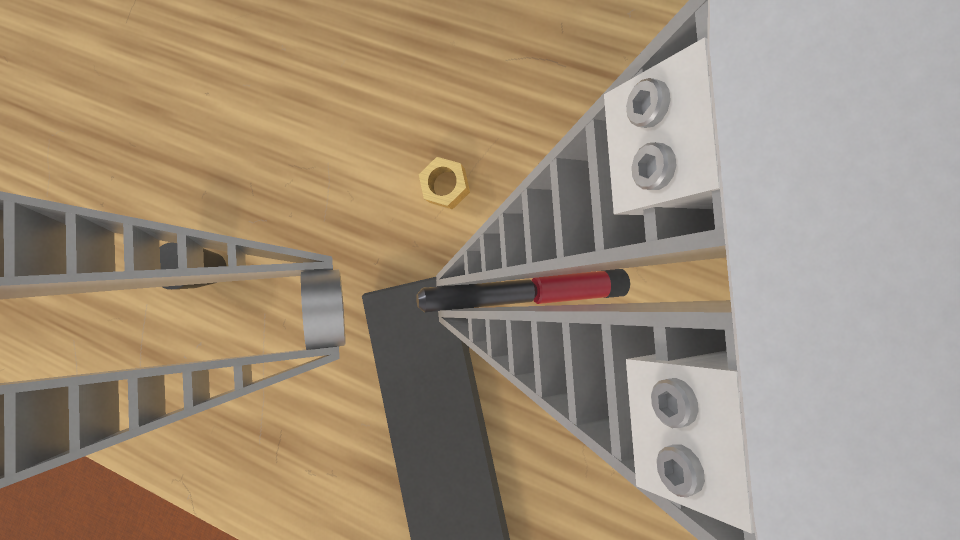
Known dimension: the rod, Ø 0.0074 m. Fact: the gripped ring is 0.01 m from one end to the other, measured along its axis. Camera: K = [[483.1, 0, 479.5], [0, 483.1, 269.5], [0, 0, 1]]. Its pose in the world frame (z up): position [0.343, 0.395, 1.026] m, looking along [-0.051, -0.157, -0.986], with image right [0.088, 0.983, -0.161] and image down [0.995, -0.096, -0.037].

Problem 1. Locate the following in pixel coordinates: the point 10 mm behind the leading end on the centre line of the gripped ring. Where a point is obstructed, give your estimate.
(304, 310)
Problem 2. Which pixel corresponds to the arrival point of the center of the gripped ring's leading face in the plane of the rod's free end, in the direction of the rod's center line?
(417, 300)
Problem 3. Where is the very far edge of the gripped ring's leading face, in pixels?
(341, 307)
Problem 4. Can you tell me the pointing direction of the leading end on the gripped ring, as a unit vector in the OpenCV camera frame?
[0.95, -0.07, 0.31]
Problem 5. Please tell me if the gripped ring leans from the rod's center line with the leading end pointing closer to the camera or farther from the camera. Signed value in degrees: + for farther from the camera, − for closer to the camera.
0
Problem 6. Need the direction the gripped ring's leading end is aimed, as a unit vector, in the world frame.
[0.00, 0.89, -0.45]
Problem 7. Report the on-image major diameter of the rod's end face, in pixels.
13 px
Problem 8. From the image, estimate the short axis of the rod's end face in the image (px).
2 px
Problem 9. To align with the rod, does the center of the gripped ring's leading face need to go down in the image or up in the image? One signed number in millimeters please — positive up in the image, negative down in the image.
0.0
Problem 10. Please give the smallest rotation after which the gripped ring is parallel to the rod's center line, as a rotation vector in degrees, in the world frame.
[0, 0, 0]
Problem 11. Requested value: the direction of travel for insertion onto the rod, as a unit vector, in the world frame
[0.00, 0.89, -0.45]
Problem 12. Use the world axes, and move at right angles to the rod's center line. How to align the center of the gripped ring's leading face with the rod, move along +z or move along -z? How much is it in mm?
0.0 mm
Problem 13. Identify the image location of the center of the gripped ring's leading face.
(342, 307)
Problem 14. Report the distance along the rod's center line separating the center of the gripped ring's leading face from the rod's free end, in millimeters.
21.5 mm
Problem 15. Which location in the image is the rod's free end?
(417, 300)
